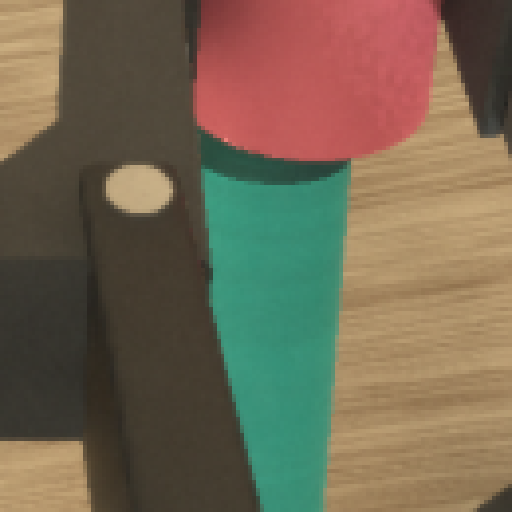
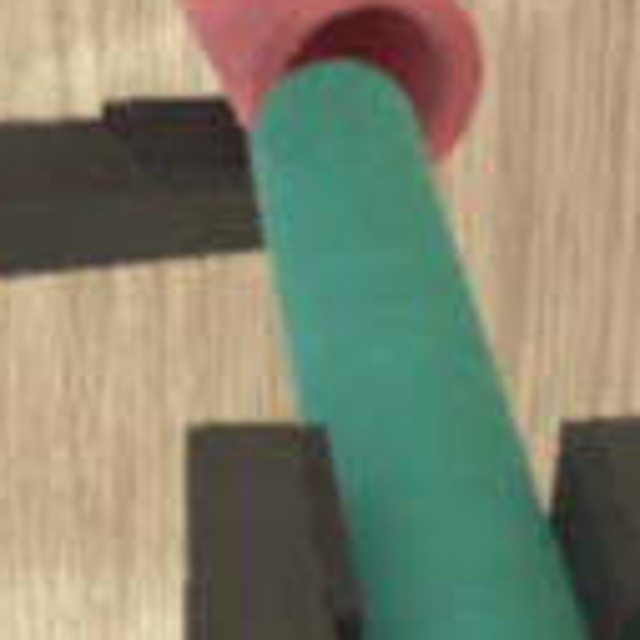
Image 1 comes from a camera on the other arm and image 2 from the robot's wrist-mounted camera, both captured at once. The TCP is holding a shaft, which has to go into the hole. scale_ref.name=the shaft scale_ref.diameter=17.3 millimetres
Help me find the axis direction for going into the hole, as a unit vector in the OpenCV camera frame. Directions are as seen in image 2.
[-0.16, -0.57, 0.81]
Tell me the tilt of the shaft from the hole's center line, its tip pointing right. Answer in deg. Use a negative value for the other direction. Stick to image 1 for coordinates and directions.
0
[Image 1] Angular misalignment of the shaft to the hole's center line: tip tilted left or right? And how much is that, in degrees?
0°
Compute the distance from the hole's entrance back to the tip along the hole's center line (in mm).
4.0 mm
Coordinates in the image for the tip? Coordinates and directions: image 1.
(265, 146)
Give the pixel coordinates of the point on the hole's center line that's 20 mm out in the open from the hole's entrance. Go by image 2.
(420, 173)
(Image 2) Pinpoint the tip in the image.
(332, 140)
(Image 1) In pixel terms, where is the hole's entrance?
(300, 91)
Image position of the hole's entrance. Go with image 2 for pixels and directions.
(365, 91)
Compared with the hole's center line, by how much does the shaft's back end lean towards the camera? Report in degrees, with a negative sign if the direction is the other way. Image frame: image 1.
9
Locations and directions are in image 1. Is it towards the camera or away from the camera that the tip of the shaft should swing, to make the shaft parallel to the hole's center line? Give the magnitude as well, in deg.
towards, 9°
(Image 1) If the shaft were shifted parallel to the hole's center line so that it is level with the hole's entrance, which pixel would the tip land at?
(268, 112)
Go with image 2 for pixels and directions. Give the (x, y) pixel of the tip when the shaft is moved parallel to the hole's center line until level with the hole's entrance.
(322, 124)
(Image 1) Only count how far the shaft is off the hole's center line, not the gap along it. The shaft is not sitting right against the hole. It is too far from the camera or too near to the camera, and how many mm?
Too near to the camera, by 4.6 mm.
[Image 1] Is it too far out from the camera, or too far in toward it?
Too far in toward the camera, 4.6 mm.
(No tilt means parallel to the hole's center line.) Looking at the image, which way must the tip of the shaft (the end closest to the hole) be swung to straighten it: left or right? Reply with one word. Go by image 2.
left
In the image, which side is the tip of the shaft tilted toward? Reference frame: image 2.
Right
